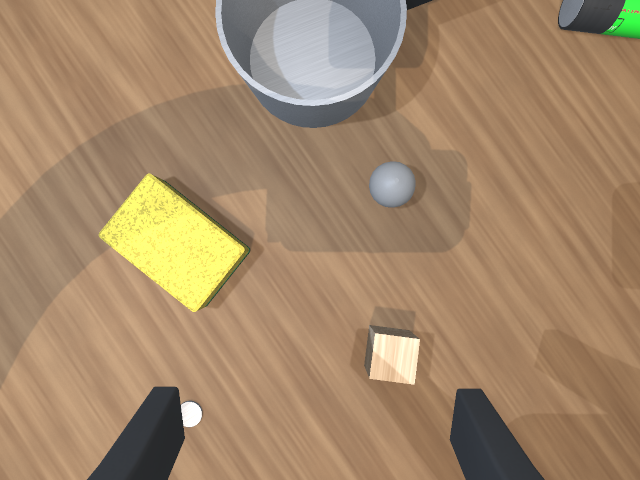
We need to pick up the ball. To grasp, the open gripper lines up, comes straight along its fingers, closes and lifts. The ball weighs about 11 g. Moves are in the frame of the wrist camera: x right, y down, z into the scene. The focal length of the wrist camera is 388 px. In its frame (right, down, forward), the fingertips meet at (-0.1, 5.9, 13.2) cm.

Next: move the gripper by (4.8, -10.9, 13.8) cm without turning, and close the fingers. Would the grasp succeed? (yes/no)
yes

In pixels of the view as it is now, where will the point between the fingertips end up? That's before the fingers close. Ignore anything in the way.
(388, 169)

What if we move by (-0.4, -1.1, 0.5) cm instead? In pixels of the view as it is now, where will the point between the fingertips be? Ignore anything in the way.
(306, 376)

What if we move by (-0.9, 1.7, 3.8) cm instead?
(296, 415)

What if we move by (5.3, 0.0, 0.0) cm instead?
(474, 415)

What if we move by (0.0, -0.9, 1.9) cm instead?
(317, 370)

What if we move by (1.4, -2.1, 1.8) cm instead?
(354, 340)

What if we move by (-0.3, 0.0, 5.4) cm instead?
(311, 364)

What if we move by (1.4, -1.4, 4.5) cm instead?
(349, 338)
